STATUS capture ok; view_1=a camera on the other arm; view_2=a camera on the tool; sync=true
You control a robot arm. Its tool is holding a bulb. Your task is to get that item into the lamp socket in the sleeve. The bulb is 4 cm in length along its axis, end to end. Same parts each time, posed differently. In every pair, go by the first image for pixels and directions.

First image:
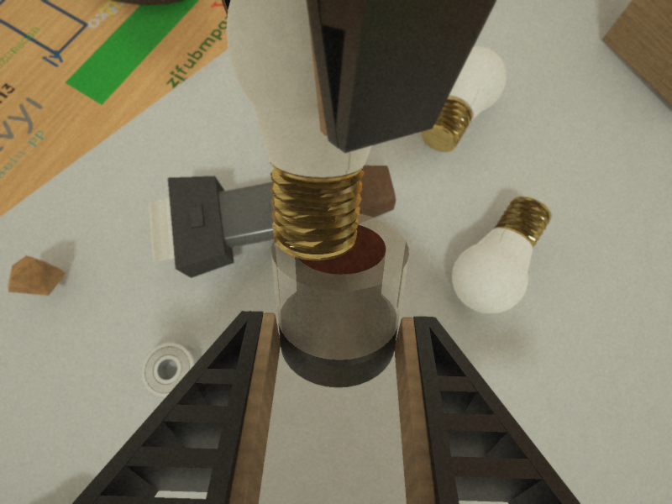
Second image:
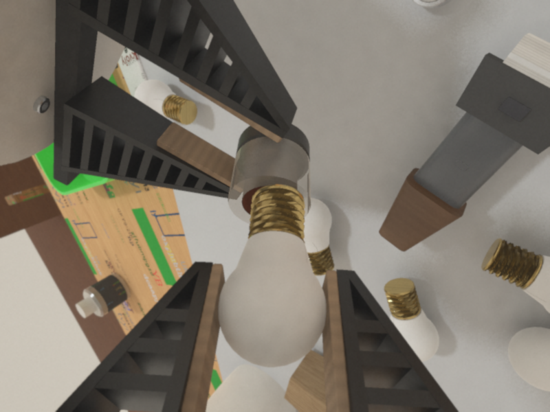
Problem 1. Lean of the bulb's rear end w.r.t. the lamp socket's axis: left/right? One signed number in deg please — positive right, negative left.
+2

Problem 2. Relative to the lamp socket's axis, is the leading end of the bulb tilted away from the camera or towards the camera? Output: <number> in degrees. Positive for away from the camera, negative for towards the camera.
-1

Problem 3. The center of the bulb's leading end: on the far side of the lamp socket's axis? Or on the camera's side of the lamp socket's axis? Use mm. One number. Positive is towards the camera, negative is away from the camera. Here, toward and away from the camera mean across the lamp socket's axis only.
-0.7

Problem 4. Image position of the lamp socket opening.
(340, 245)

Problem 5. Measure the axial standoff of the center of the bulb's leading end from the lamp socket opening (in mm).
1.0 mm

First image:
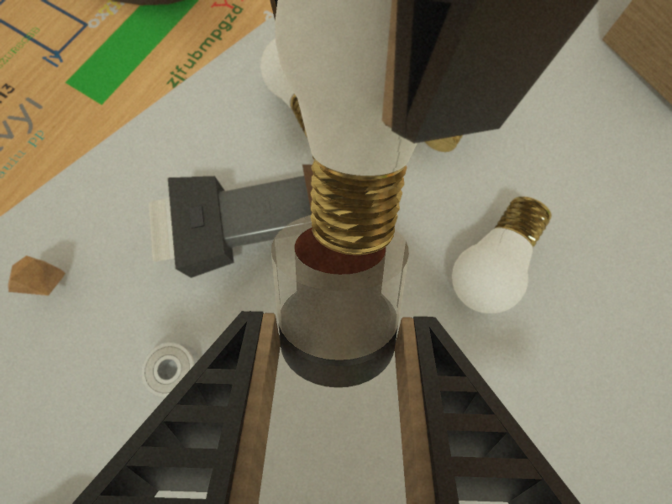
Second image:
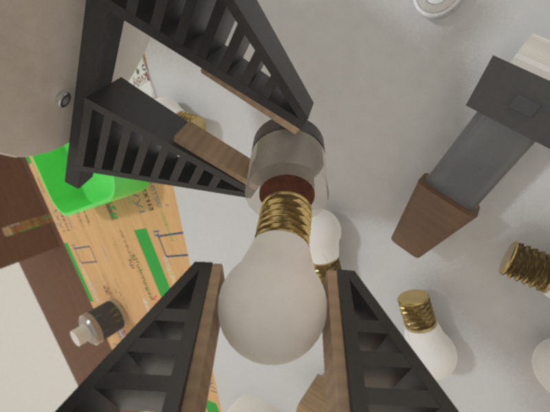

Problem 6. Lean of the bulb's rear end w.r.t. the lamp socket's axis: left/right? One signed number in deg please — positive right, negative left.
+2

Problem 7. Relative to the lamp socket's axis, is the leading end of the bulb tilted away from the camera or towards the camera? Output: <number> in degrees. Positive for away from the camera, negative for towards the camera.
+4

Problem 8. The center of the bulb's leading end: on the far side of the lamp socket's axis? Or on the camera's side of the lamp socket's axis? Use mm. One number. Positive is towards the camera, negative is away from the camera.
-1.3

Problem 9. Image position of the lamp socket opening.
(340, 245)

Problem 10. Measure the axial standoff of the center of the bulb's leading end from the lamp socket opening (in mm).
2.4 mm

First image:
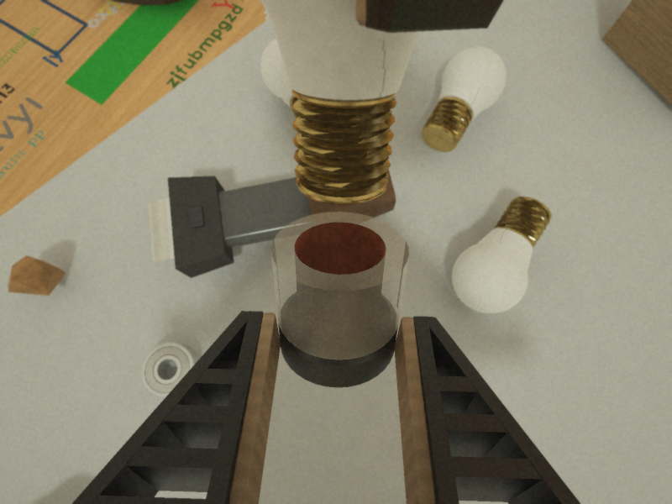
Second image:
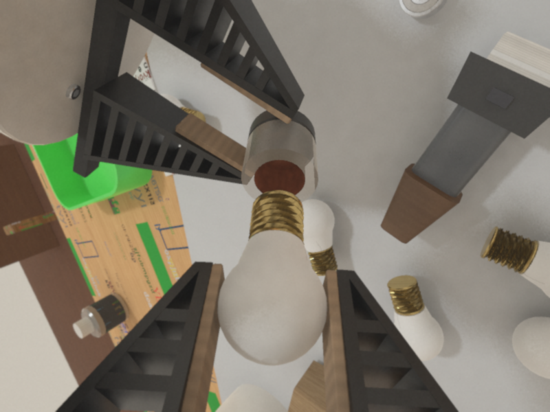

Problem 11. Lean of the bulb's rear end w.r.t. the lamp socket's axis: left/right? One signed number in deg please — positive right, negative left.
0

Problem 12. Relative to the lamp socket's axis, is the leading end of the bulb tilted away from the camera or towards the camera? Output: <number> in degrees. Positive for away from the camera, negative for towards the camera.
0

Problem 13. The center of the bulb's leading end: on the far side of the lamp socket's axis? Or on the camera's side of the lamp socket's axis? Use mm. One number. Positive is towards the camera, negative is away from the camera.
0.0

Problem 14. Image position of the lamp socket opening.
(340, 245)

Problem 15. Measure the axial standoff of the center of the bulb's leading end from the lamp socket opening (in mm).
11.2 mm
